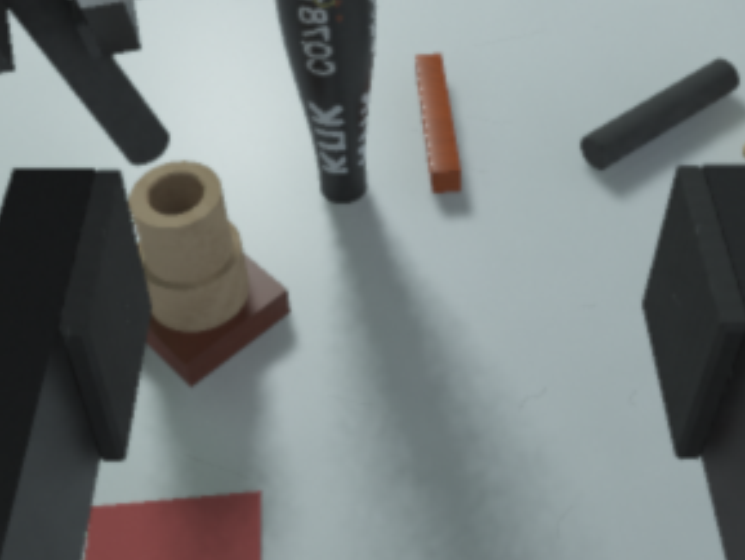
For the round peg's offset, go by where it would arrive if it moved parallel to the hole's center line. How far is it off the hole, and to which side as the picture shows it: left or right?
3.1 mm to the left
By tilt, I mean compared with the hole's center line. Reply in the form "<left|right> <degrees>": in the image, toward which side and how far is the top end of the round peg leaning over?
left 18
